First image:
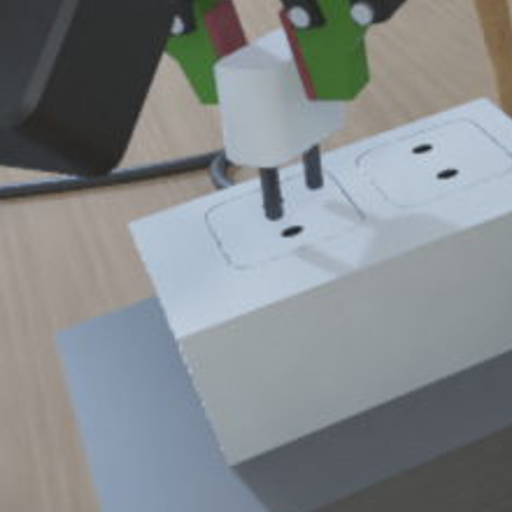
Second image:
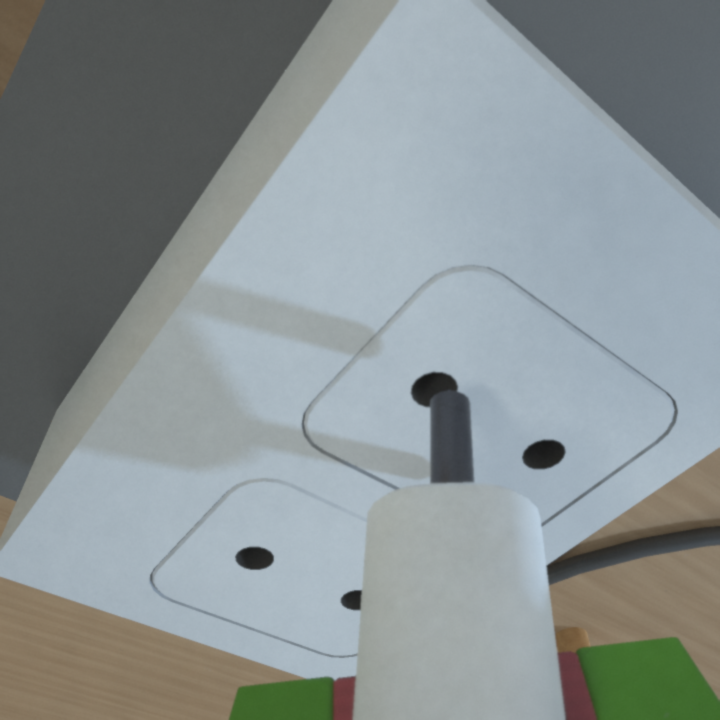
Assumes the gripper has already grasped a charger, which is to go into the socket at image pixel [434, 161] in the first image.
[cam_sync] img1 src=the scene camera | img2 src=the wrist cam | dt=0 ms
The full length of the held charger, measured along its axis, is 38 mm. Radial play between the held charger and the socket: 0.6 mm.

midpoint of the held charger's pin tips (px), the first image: (295, 202)
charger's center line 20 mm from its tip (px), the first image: (285, 122)
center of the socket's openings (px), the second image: (308, 580)
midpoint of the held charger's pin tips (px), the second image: (455, 451)
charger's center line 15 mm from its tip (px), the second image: (458, 567)
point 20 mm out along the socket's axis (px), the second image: (306, 715)
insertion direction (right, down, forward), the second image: [-0.05, -0.62, 0.79]
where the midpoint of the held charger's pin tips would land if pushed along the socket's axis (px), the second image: (450, 428)
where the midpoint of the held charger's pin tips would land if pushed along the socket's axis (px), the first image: (300, 217)
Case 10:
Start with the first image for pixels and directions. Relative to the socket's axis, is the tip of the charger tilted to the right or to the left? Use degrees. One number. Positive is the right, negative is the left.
-11
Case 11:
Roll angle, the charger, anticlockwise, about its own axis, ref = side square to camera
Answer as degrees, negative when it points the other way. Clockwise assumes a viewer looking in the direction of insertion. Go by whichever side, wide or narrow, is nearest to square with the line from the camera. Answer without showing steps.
-32
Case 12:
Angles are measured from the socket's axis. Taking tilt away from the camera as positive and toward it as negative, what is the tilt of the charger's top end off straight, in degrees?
+2°
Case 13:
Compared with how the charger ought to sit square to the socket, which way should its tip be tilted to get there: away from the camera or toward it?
Away from the camera
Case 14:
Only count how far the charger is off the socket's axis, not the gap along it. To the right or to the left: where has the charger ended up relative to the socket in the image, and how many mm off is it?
To the left, 34.7 mm
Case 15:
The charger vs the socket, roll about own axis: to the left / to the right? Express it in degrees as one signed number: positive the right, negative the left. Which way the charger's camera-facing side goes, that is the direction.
-43
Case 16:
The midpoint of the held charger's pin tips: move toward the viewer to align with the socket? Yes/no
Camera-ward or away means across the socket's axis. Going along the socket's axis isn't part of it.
no
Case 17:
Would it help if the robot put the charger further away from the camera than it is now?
Yes
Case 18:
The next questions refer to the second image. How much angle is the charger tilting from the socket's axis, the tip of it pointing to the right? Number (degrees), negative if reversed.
7
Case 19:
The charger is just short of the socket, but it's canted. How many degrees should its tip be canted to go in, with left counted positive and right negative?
+7°
